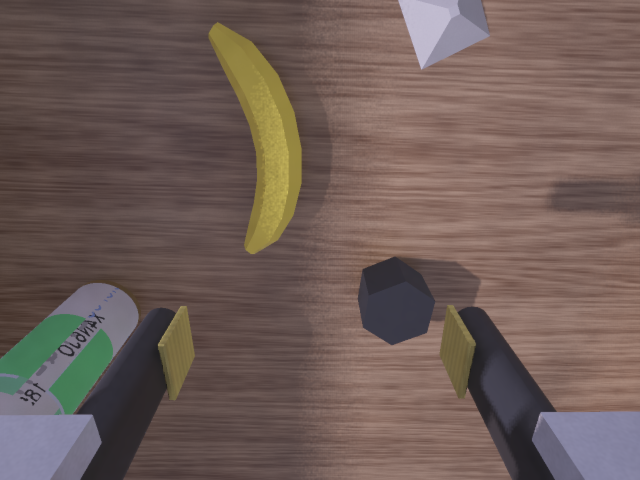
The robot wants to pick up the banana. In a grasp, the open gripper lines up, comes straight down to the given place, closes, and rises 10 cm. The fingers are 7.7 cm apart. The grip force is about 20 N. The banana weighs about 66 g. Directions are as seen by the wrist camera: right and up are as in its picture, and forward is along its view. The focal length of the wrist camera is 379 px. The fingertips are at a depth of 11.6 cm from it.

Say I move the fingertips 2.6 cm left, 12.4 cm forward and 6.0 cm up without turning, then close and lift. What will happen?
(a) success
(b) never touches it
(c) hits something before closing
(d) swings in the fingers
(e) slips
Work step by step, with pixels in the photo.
Open fingertips: (217, 189) and (339, 188)
Their height above the table: 3.1 cm
Way in: clear.
Between the pads: nothing. They close 0.5 cm short of it.
Answer: b

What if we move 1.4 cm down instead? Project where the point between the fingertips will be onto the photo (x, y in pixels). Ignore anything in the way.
(317, 375)

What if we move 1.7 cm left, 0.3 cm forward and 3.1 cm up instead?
(264, 231)

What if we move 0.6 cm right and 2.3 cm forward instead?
(334, 315)

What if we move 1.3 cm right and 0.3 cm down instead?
(358, 339)

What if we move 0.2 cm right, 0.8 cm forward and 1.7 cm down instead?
(322, 376)

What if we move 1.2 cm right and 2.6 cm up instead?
(357, 246)

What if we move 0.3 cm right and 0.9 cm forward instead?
(325, 324)
